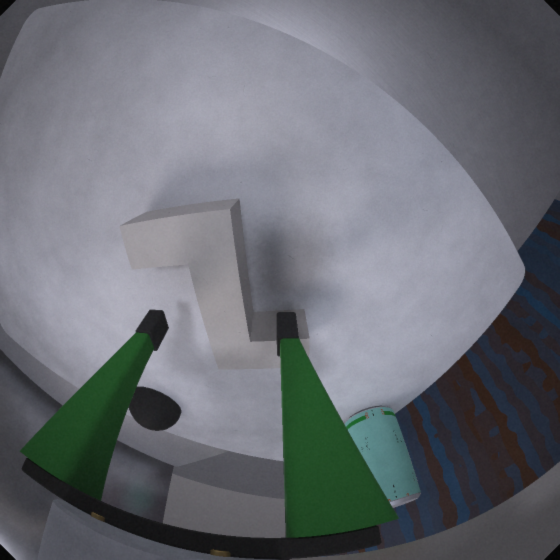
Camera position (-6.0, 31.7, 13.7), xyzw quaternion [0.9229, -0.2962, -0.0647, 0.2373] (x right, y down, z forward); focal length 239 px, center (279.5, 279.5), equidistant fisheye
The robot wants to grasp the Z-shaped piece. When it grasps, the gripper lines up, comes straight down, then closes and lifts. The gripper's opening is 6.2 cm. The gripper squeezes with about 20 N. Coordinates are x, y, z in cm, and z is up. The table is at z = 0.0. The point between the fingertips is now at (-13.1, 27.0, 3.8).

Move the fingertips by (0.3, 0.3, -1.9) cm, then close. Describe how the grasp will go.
It's held firmly, and lifts cleanly.

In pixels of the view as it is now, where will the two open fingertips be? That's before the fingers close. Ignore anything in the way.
(176, 295) and (276, 296)
